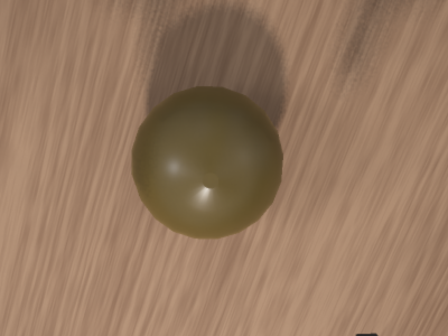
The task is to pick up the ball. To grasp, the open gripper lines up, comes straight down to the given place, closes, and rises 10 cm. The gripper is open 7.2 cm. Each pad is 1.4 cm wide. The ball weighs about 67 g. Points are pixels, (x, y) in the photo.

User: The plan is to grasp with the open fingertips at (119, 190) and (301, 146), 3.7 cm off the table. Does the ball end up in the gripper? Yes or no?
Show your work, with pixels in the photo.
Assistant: Way in: clear.
The fingers overlap it by 2.2 cm from their tips.
Width at the pads: 5.7 cm
Once gripped, the pads press on it about 10° from head-on.
Weight: about 67 g
Center of mass: (207, 163), 0.1 cm horizontally from the middle of where it's gripped
The pads can hold that.
Answer: Yes
